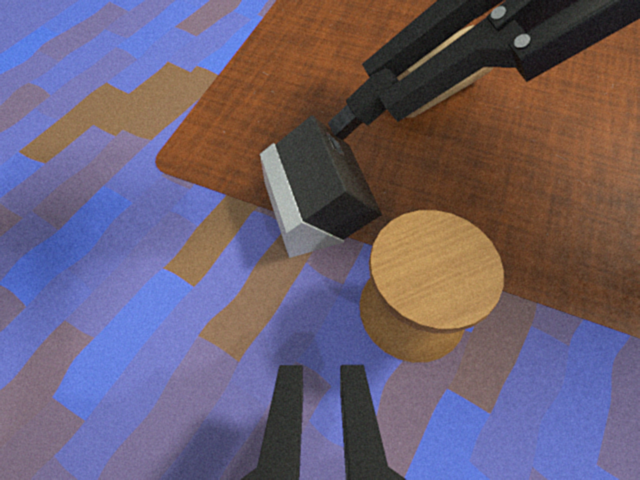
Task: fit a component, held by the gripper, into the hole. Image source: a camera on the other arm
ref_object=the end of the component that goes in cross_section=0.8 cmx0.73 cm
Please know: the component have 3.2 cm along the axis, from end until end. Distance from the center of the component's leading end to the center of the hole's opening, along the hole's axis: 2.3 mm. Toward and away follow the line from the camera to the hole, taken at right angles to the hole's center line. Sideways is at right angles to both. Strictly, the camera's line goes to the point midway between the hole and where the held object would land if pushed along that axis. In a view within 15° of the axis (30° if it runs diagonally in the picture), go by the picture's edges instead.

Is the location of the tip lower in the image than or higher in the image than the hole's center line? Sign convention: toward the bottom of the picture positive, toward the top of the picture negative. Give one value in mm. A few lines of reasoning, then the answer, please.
Tip at [335, 132], hole at [335, 144]
Gap along the axis ≈ 2.3 mm
Pushed straight in, it lands at [331, 136]
Its miss has a component of 9.0 px toward the top of the picture
Scale that way ≈ 2.38 px/mm
Offset = 9.0 / 2.38 = 3.8 mm
Answer: -3.8
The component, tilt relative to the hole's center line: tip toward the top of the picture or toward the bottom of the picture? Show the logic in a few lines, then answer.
Tip at [335, 132]
30 mm back along its center line: [390, 82]
If it were straight, that would be at [394, 87]
The difference has a component of 6.7 px toward the top of the picture
At about 2.55 px/mm, that's 6.7 / 2.55 = 2.6 mm
Its rear end leans asin(2.6 / 30) = 5° that way, so its tip points toward the bottom of the picture
Answer: down
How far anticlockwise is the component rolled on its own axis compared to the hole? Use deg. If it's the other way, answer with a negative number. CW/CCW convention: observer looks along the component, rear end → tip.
+1
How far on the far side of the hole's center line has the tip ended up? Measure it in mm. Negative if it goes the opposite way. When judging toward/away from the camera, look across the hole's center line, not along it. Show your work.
Tip at [335, 132], hole at [335, 144]
Gap along the axis ≈ 2.3 mm
Pushed straight in, it lands at [331, 136]
Its miss has a component of 1.9 px further from the camera
Scale that way ≈ 0.57 px/mm
Offset = 1.9 / 0.57 = 3.3 mm
Answer: +3.3
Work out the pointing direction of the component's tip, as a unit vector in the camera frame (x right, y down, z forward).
[-0.70, 0.57, 0.42]
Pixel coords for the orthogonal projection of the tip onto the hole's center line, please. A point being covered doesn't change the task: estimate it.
[339, 141]
